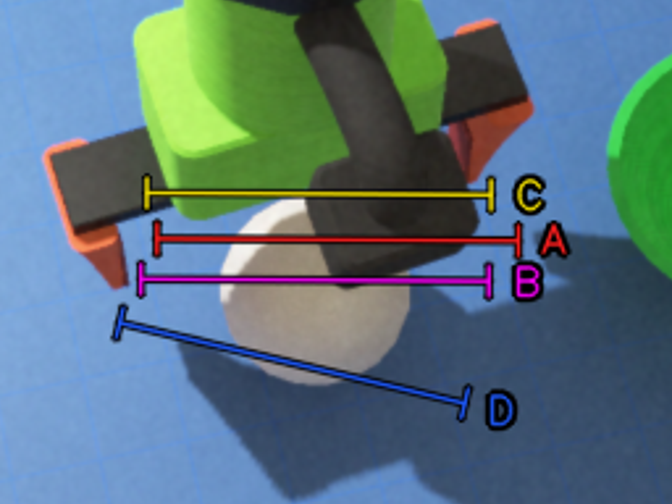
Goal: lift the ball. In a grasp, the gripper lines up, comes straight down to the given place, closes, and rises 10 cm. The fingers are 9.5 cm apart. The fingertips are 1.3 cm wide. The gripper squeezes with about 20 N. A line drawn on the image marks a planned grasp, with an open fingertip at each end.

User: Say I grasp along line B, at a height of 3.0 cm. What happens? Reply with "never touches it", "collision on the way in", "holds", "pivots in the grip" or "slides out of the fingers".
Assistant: holds
